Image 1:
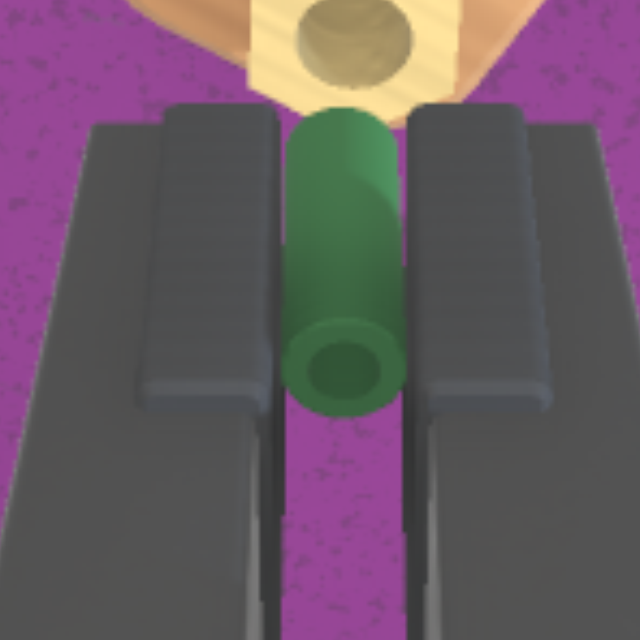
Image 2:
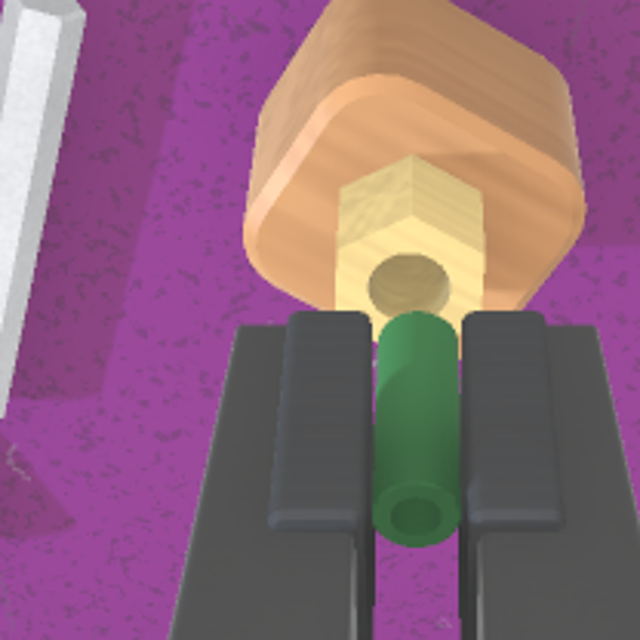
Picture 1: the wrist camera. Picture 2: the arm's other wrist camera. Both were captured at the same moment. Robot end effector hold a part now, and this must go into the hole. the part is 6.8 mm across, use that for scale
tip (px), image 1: x=341, y=154
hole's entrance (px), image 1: x=354, y=40
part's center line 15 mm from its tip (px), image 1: x=343, y=299
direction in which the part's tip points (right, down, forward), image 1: [-0.01, -0.56, 0.83]
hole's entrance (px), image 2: x=409, y=288
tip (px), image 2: x=418, y=343
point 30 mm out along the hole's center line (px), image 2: x=408, y=504
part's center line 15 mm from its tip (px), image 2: x=416, y=460
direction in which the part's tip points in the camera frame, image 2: [0.01, -0.62, 0.78]
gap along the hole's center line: 10.6 mm
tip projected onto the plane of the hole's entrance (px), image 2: x=418, y=275
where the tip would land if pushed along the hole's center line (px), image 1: x=341, y=58

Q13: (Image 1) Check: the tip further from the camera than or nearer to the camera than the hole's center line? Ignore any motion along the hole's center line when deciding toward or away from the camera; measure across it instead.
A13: further

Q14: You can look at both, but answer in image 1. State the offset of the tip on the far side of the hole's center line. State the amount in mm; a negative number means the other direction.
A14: +1.4

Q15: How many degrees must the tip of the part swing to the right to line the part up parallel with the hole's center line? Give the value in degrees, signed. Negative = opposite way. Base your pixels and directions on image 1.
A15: 0

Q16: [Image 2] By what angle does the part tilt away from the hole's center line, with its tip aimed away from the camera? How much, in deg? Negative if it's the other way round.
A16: -2
